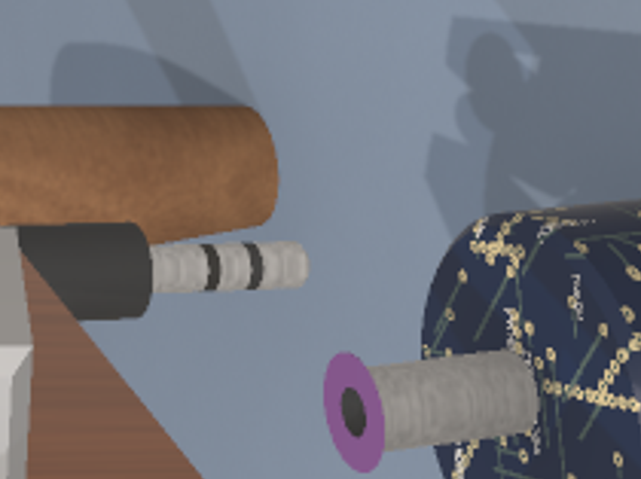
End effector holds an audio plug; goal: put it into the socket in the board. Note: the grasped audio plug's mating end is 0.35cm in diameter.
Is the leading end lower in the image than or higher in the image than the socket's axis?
higher
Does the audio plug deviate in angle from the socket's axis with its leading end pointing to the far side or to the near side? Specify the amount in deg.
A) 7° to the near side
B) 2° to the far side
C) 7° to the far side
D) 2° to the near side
B
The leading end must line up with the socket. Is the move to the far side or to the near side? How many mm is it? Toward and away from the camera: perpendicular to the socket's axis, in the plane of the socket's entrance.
far side, 13 mm
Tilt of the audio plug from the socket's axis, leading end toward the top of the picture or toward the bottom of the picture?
down
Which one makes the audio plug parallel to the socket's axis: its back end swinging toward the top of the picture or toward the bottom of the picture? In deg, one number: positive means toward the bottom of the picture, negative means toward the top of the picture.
4
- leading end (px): (301, 264)
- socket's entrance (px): (353, 412)
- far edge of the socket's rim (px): (341, 412)
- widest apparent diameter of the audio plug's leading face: 33 px
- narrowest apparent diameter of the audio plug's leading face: 16 px
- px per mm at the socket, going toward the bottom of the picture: 12.8
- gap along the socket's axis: 9 mm
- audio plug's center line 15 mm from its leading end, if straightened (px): (118, 284)
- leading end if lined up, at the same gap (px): (253, 425)
